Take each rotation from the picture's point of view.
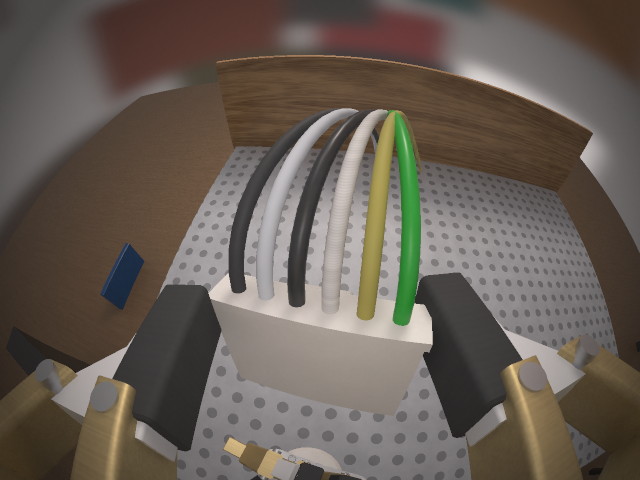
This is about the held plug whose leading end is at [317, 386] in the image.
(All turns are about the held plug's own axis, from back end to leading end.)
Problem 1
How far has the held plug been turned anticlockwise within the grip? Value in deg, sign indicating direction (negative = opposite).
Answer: -19.6
